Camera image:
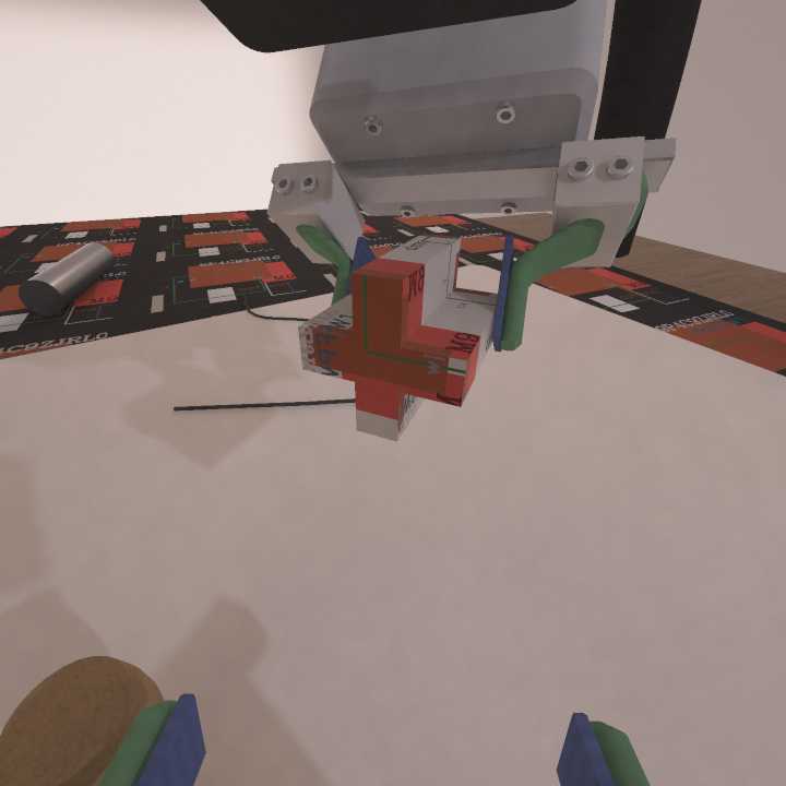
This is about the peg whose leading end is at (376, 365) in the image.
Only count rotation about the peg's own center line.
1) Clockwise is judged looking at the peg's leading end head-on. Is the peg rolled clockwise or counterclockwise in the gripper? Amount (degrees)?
clockwise, 5 deg
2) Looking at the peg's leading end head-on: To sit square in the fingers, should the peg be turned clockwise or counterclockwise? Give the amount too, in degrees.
counterclockwise, 5 deg
